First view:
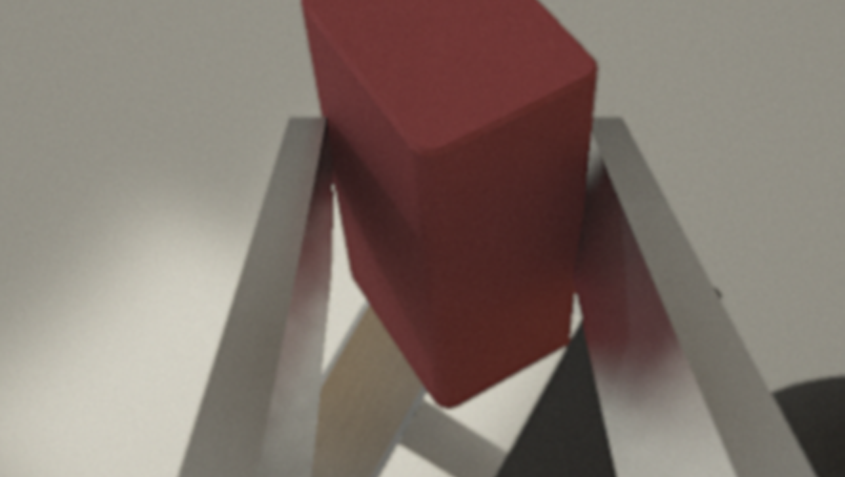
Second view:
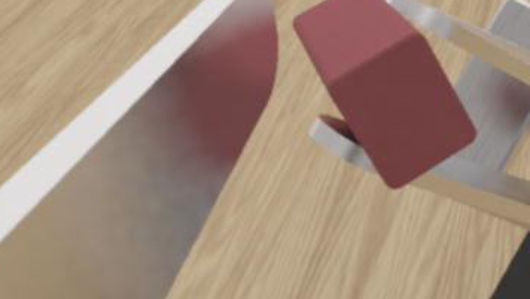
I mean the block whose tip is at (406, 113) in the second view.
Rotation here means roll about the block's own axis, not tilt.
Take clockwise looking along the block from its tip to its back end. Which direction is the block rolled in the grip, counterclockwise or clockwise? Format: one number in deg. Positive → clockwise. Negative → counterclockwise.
30
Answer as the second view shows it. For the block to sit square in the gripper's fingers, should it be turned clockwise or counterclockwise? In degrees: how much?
Counterclockwise, 30°
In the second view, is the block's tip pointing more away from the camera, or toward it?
Toward
